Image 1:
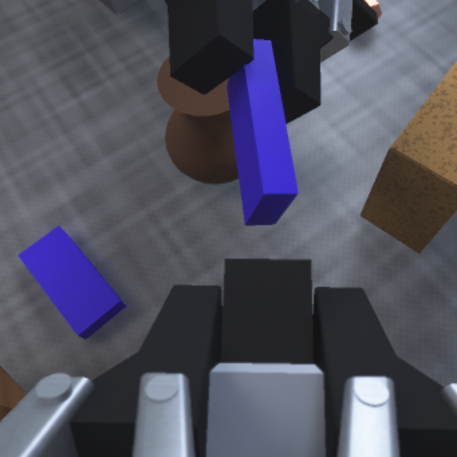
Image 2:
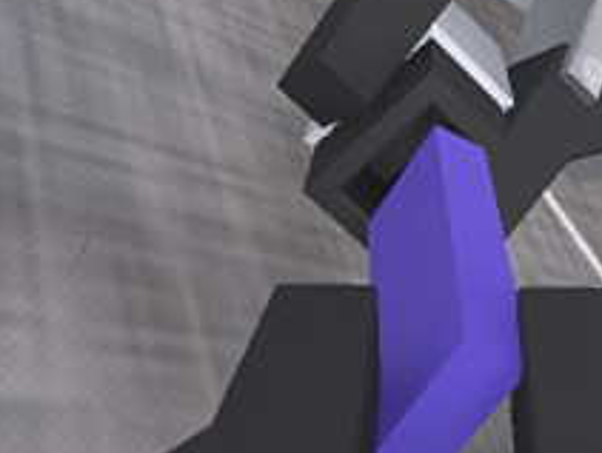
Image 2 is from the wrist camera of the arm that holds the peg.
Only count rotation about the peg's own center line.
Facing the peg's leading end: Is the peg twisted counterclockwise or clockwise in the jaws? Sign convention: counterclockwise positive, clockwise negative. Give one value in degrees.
31
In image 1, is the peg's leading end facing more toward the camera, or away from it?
toward
